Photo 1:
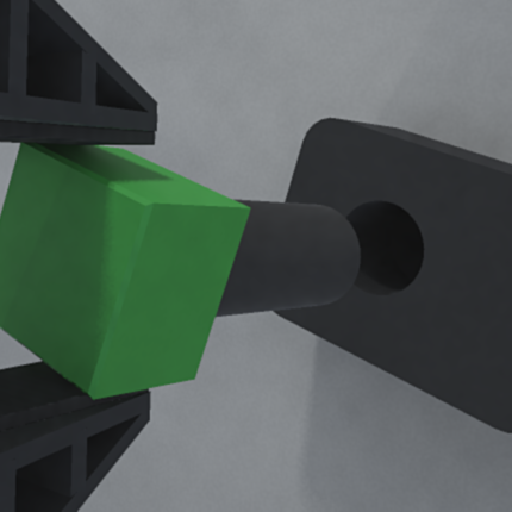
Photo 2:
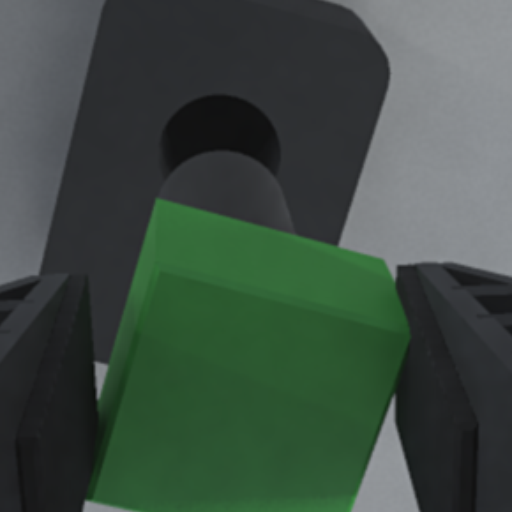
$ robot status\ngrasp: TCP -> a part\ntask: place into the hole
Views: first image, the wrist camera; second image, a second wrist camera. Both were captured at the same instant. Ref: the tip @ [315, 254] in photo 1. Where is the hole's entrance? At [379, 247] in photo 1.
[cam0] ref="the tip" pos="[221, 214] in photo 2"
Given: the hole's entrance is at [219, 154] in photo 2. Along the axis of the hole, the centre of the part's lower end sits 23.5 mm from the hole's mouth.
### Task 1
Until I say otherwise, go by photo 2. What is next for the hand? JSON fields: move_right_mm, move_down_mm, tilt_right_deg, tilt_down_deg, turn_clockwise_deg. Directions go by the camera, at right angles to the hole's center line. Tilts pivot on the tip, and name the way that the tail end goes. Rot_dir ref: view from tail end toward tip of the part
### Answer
{"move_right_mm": 0.0, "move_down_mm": -1.0, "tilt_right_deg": -2, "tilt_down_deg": 0, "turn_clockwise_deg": 0}
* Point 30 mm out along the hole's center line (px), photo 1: [286, 255]
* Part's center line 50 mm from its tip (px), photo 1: [79, 260]
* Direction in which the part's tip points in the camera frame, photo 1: [0.64, 0.08, 0.76]
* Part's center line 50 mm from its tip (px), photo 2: [246, 397]
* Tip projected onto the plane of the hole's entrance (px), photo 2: [219, 162]
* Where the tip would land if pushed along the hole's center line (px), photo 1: [384, 248]
